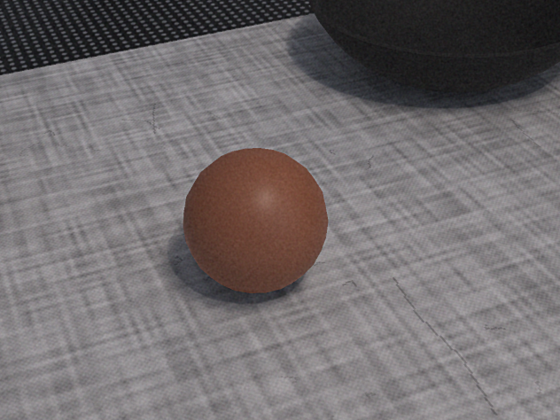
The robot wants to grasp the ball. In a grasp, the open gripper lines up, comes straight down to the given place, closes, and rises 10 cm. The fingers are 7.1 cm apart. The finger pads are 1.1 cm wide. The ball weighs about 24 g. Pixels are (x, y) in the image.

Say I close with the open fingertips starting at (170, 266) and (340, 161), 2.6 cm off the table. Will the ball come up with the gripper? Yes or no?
Yes
